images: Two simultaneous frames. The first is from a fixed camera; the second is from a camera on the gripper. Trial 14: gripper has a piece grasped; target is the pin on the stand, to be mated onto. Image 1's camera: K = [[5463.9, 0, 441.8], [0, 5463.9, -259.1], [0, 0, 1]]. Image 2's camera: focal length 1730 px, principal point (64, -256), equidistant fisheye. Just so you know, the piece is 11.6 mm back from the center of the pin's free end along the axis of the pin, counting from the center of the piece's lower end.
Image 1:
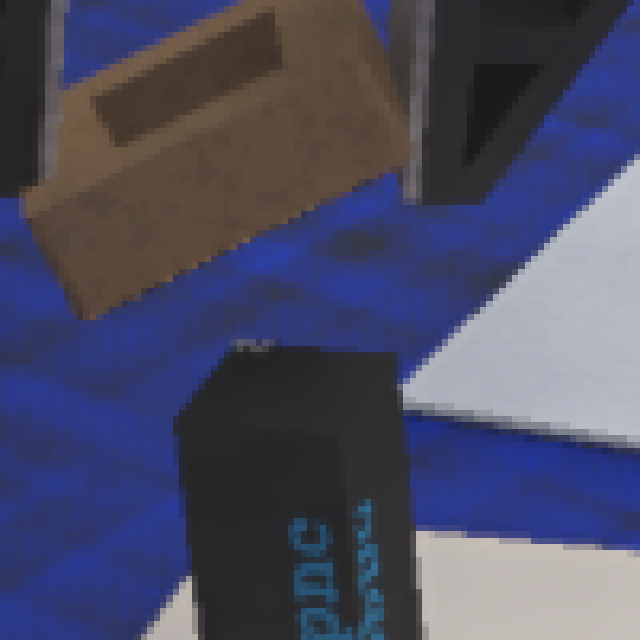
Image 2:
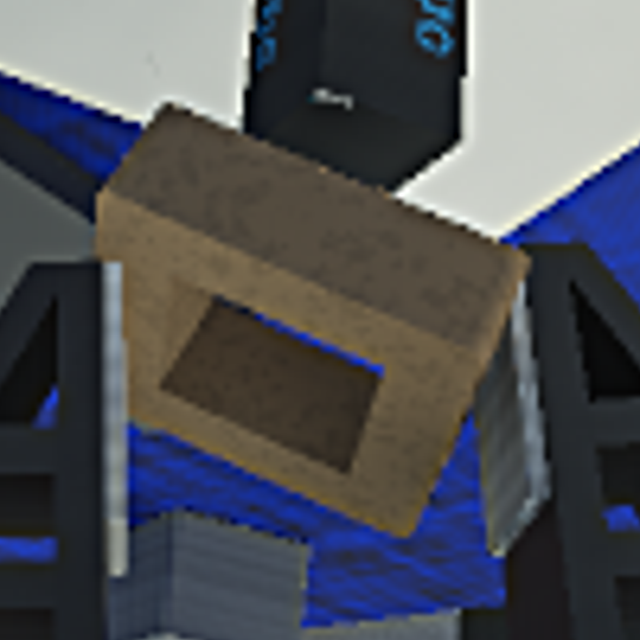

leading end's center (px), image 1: (239, 186)
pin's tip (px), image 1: (286, 387)
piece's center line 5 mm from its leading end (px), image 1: (202, 115)
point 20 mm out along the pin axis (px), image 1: (254, 82)
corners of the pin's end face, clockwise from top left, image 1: (236, 340), (398, 353), (339, 436), (172, 421)
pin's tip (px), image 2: (348, 151)
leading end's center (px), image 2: (318, 284)
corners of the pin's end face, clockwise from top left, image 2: (236, 160), (319, 88), (463, 141), (373, 208)
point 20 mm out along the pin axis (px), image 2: (323, 445)
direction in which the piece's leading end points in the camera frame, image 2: [0.50, -0.54, 0.68]
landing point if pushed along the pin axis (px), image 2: (333, 116)
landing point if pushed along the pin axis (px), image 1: (258, 360)

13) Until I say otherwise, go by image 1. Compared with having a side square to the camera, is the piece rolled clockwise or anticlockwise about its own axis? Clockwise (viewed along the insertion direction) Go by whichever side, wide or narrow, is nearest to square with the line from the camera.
clockwise

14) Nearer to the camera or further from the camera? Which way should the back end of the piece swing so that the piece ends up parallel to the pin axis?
nearer

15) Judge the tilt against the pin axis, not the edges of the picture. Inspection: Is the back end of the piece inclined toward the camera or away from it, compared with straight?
The back end is inclined 7° away from the camera.

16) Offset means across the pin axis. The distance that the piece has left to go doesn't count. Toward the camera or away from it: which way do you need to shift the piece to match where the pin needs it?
Toward

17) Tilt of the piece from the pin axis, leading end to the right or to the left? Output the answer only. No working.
right

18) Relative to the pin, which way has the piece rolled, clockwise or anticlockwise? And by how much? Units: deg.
anticlockwise, 26°

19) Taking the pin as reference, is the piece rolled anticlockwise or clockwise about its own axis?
anticlockwise

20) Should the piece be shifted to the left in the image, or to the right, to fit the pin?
It should be shifted to the right.
